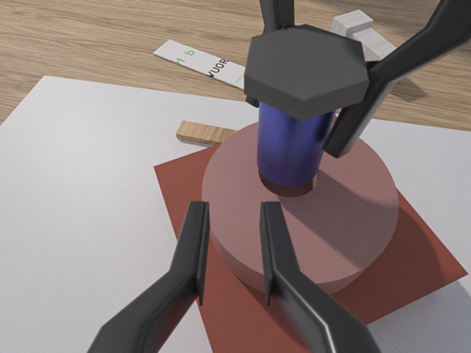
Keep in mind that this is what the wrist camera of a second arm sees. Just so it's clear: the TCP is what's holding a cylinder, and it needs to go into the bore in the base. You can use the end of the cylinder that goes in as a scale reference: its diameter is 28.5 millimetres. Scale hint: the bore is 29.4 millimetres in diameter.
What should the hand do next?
Swing the cylinder's back end 3° toward the camera, pivoting on its tip. Shift the cylinder 1 mm right and 2 mm away from the camera. Then push it straight in.

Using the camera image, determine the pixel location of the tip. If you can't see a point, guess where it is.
(287, 163)

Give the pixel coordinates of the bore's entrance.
(288, 171)

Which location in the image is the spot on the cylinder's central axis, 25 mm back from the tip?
(293, 124)

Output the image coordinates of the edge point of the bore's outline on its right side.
(318, 176)

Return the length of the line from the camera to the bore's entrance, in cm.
15.3 cm

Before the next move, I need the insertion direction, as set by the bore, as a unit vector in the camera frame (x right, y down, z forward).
[0.04, 0.55, 0.83]

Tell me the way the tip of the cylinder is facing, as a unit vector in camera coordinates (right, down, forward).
[0.03, 0.60, 0.80]

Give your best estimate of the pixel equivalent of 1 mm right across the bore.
2.1

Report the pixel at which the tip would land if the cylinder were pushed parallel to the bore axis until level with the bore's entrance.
(285, 174)

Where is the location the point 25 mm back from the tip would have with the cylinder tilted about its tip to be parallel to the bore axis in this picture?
(293, 126)
